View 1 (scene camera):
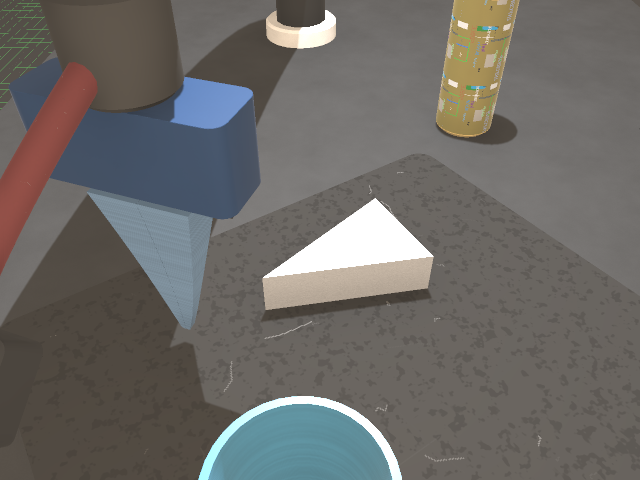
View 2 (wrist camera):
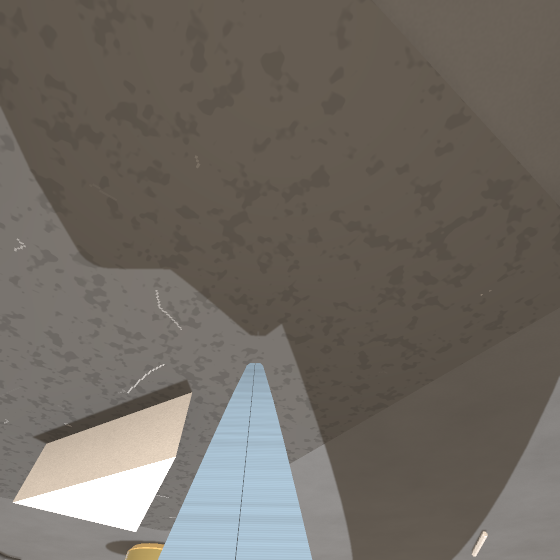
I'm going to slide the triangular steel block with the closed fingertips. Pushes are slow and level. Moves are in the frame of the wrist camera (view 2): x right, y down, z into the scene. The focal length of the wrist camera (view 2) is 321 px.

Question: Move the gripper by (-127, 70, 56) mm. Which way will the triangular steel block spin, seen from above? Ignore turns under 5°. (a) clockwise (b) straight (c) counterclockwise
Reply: b
